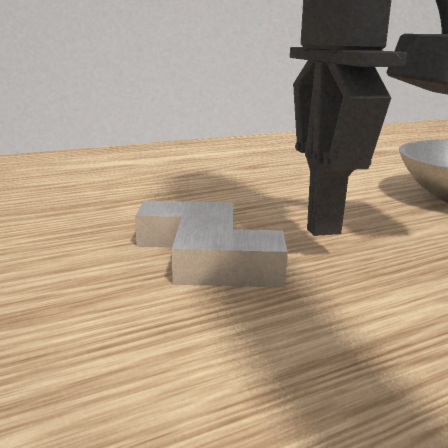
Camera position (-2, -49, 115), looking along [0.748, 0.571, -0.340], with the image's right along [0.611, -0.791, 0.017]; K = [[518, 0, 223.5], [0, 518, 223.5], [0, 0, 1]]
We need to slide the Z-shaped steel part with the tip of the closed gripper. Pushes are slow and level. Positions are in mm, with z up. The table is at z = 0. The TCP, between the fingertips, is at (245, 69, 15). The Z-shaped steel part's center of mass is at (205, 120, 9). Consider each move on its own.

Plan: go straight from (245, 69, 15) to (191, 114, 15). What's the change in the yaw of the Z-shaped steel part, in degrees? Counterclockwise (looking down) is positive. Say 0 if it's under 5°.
-31

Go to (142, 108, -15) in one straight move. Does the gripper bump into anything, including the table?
Yes

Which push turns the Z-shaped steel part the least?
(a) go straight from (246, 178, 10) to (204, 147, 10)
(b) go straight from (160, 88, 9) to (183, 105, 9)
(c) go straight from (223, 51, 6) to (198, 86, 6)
(b)

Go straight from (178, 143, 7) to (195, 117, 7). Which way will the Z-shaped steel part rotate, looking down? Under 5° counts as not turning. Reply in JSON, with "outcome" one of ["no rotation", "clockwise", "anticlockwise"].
{"outcome": "anticlockwise"}

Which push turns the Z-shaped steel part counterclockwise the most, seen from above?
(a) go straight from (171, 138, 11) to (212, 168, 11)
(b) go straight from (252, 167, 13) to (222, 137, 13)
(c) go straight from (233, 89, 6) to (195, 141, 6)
(c)

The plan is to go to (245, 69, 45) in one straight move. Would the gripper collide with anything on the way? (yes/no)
no

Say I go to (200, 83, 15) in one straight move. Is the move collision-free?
No.

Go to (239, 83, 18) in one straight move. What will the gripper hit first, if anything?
Nothing
